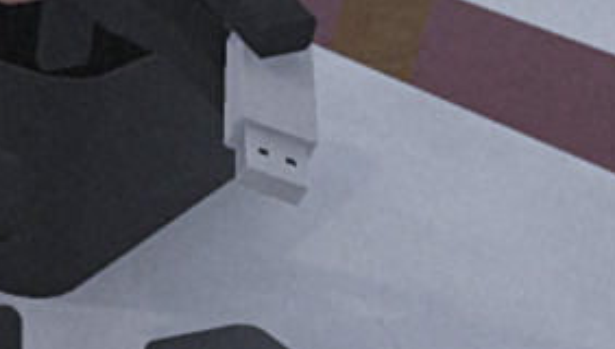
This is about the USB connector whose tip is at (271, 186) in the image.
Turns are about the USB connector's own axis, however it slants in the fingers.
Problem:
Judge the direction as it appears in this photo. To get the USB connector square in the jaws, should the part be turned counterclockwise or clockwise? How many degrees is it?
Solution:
12.3° counterclockwise

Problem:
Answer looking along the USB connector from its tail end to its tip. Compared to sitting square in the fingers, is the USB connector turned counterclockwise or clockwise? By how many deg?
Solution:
12.3° counterclockwise
